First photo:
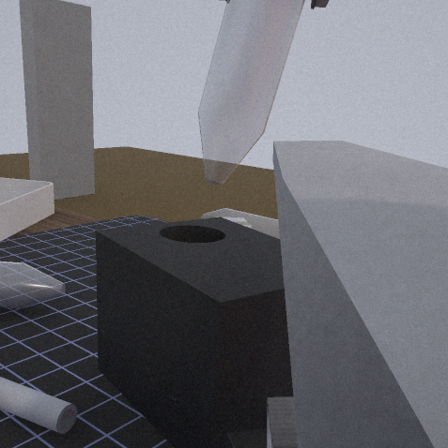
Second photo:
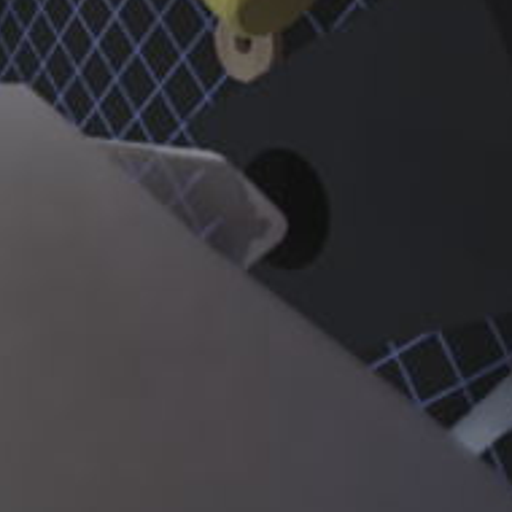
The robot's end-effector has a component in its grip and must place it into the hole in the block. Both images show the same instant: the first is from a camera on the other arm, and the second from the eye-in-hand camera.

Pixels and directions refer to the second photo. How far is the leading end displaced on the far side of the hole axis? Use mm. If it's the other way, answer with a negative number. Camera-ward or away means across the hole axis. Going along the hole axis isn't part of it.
-19.7

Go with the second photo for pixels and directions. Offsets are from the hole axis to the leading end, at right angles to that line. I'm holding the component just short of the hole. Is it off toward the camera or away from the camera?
It's off toward the camera.

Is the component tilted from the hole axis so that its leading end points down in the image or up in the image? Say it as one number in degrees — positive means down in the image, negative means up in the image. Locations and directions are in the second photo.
10.7

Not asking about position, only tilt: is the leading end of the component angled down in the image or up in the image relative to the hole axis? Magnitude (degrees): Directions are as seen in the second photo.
down, 10.7°

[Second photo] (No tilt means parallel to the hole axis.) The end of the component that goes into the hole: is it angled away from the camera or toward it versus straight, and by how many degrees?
Away from the camera, 6.7°

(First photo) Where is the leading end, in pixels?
x=213, y=182

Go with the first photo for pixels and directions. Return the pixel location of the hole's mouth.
x=192, y=233

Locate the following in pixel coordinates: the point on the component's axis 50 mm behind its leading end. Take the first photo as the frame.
x=252, y=47

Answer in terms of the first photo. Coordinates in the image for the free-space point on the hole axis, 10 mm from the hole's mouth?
x=193, y=211

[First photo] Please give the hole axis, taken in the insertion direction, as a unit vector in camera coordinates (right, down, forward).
[-0.07, 0.94, 0.34]

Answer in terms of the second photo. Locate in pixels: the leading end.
x=273, y=226

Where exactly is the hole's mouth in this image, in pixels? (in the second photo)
x=281, y=209

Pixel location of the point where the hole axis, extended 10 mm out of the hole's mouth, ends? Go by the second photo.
x=254, y=217

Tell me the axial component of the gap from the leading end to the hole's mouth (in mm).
25.9 mm

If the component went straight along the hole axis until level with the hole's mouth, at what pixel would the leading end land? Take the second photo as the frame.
x=347, y=203

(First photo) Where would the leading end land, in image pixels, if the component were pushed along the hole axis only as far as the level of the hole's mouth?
x=210, y=246

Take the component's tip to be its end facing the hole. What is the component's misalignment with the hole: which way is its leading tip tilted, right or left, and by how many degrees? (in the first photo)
Left, 12.6 degrees
